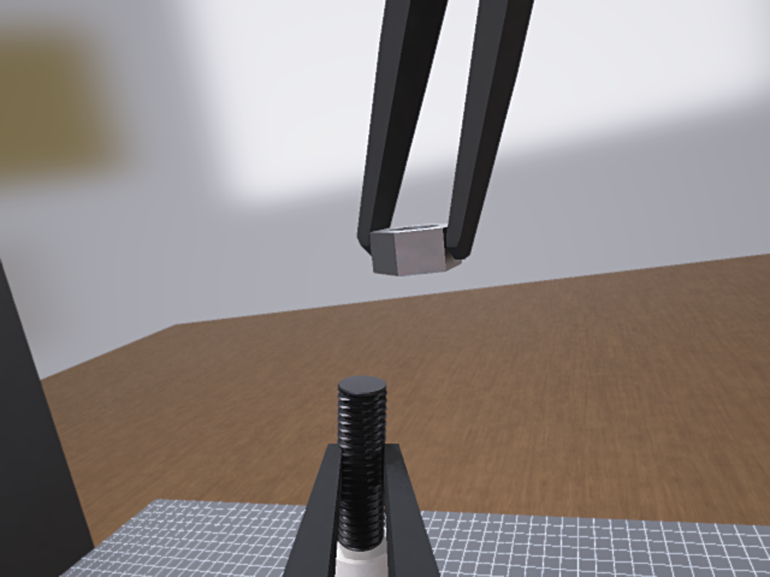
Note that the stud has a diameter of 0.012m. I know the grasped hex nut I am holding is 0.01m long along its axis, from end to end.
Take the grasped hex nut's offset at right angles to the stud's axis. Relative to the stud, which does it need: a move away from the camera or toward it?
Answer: toward
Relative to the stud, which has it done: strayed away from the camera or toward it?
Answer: away
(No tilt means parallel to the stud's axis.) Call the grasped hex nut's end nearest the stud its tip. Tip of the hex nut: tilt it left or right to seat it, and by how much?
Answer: Left by 7°
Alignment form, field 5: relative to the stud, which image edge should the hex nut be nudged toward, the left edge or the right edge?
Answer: Left edge
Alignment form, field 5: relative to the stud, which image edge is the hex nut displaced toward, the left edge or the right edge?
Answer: Right edge
